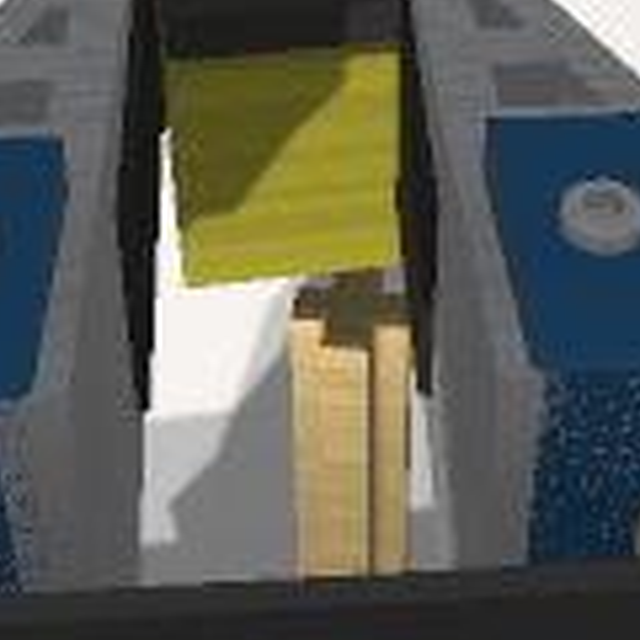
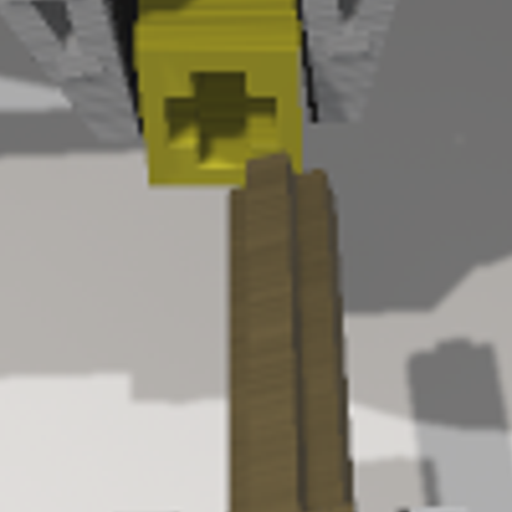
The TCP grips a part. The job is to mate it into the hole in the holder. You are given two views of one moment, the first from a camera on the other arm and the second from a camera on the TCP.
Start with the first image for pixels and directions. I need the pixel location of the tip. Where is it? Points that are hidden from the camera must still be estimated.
(352, 301)
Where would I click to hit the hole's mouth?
(278, 207)
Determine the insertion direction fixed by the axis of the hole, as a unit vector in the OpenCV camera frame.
[0.00, -0.83, -0.56]
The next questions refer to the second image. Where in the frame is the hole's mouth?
(222, 121)
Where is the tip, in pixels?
(282, 192)
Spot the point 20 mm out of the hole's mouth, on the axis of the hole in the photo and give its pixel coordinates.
(221, 252)
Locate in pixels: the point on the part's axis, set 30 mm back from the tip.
(288, 417)
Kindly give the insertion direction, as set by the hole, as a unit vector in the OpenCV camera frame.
[-0.09, -0.78, 0.62]
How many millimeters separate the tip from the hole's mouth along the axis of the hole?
10.9 mm
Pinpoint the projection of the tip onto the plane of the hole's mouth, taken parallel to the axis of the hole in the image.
(280, 123)
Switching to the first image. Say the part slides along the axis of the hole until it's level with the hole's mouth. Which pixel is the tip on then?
(351, 196)
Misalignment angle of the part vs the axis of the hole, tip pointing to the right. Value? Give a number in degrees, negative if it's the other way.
0
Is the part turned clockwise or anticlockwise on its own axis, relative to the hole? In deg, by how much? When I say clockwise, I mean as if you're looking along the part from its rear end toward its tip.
Anticlockwise, 17°
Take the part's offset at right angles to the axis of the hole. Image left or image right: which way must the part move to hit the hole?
Image left
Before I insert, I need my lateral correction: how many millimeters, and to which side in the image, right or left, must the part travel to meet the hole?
5.5 mm, left
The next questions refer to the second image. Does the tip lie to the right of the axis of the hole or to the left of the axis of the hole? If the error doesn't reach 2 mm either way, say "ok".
Right
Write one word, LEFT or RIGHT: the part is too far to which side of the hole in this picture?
RIGHT
